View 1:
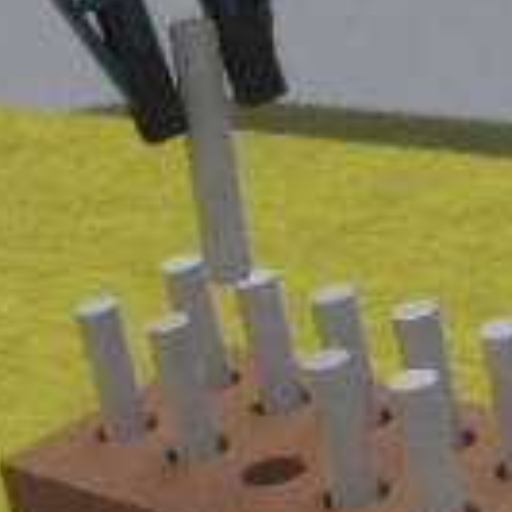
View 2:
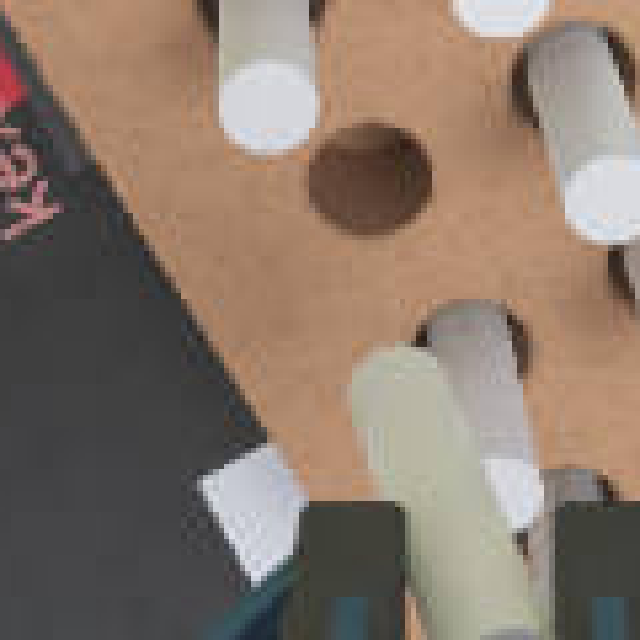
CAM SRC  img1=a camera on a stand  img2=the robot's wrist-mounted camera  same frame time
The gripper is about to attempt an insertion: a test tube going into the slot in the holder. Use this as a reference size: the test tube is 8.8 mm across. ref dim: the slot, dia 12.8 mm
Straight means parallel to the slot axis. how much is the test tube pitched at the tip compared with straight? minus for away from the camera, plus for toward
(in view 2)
-4°
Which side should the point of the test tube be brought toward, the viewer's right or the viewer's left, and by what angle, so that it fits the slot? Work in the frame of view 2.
The viewer's right, 6°
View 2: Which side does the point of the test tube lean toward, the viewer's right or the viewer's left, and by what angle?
The viewer's left, 6°
